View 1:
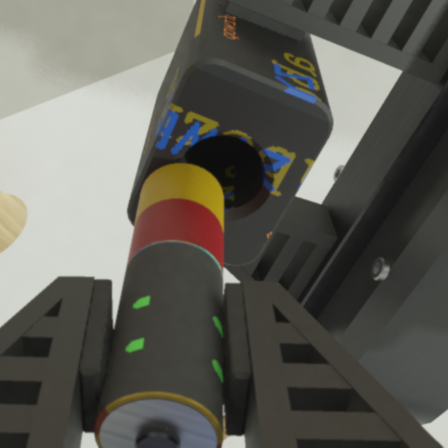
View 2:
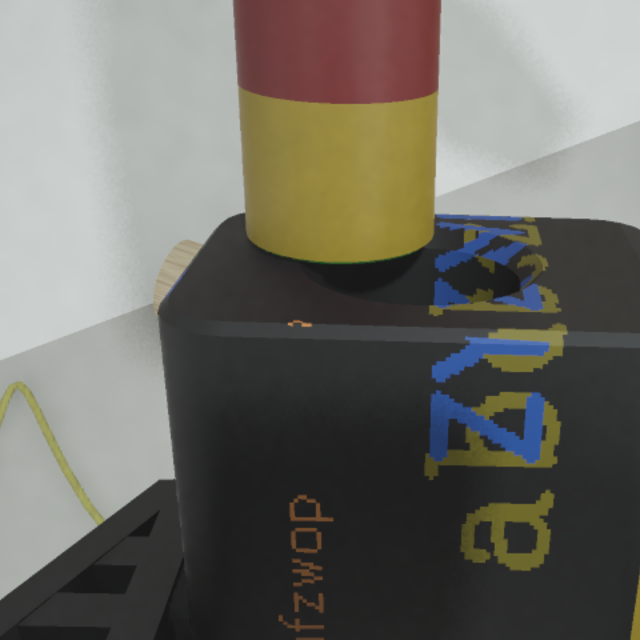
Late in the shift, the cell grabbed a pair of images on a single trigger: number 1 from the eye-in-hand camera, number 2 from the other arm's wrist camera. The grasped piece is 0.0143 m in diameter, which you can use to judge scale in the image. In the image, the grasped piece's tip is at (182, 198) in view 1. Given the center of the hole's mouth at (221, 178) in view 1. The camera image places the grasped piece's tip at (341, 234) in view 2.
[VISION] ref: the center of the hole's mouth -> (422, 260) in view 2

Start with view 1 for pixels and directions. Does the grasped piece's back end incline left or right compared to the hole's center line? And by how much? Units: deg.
Right, 1.3 deg
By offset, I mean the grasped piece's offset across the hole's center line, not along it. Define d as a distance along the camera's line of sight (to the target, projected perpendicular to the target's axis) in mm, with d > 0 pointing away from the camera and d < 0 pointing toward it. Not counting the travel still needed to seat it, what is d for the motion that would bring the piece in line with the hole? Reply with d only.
-5
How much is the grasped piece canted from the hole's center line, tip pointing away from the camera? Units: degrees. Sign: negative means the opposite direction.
0.0
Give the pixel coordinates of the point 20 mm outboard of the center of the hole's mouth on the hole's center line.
(218, 247)
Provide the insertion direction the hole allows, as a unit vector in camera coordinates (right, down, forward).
[0.06, -0.52, 0.85]
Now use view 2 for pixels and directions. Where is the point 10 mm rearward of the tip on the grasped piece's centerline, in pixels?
(339, 103)
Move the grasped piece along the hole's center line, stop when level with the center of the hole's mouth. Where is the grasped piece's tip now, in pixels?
(341, 238)
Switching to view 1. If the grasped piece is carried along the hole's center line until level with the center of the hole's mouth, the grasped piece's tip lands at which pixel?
(182, 197)
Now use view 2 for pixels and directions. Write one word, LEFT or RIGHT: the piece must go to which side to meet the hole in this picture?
RIGHT
